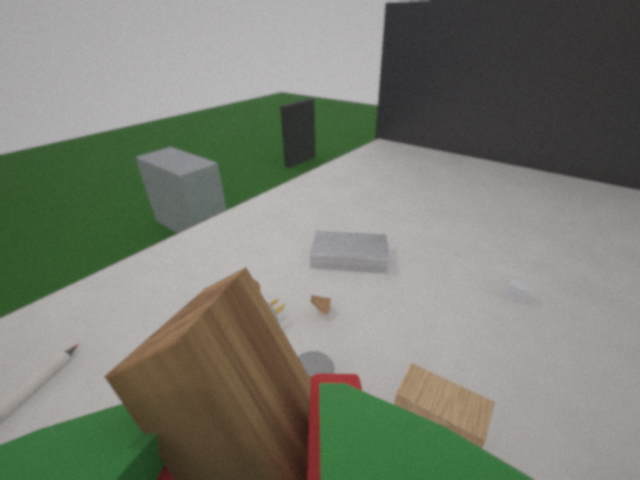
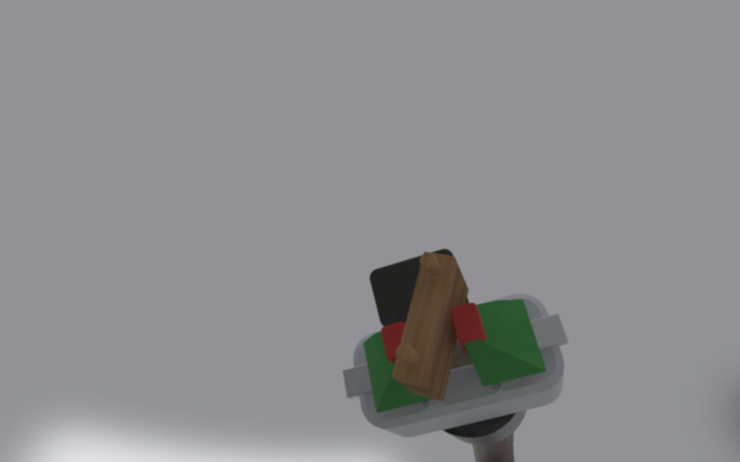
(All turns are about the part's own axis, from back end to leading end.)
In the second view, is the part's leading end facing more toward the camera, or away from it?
toward

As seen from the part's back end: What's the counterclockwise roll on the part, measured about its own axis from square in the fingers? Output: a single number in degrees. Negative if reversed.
+27

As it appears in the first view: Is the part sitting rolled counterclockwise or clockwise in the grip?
counterclockwise

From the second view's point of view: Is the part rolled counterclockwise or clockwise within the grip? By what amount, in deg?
clockwise, 27°
